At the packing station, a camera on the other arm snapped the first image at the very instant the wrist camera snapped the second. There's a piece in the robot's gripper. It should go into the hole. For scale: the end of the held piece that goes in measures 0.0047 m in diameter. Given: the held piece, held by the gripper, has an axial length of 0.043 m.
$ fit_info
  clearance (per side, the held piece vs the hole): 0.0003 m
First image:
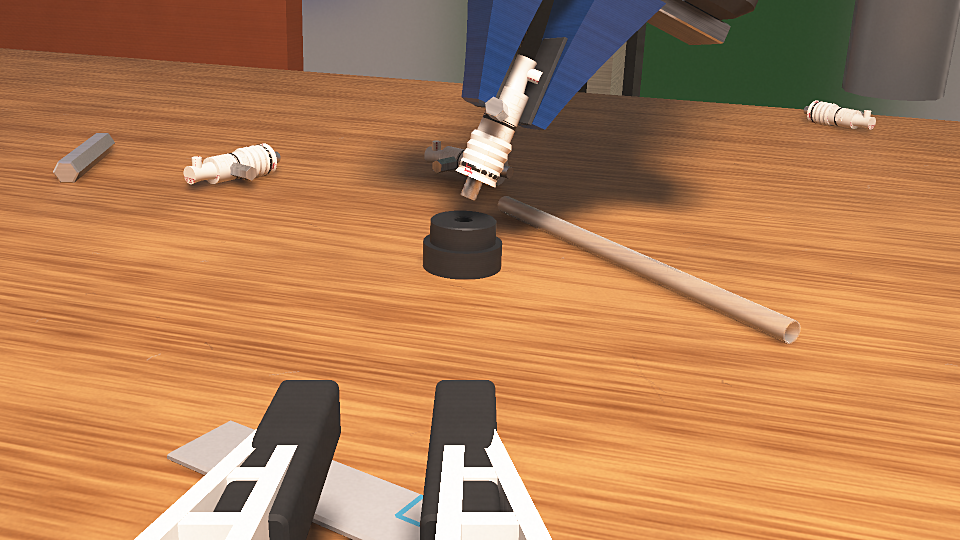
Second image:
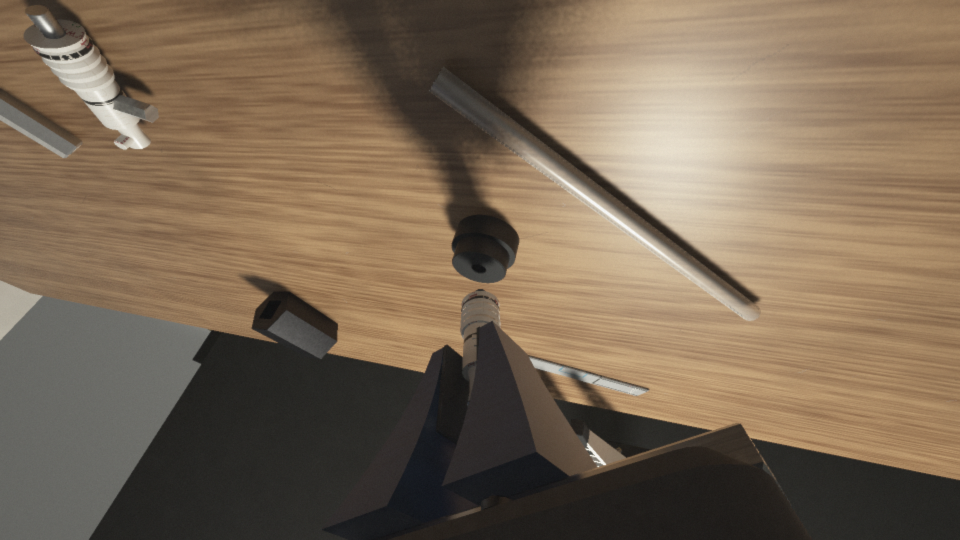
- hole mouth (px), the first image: (463, 219)
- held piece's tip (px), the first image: (467, 197)
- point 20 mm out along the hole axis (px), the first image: (465, 152)
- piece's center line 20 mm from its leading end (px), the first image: (494, 133)
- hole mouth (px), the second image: (478, 269)
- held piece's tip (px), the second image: (480, 293)
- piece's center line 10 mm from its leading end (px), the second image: (480, 313)
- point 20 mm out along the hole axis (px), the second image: (463, 320)
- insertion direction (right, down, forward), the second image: [0.24, -0.83, 0.50]
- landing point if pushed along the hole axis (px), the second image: (485, 275)
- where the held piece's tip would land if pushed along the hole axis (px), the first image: (466, 223)
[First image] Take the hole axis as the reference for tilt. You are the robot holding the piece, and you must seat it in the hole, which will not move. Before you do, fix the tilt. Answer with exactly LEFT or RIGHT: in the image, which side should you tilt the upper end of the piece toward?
LEFT
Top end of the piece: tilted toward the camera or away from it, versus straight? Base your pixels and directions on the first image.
Away
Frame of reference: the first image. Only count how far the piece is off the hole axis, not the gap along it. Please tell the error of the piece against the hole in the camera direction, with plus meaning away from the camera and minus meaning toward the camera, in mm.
-4 mm
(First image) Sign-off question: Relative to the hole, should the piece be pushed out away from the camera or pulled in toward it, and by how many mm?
Out away from the camera, 4 mm
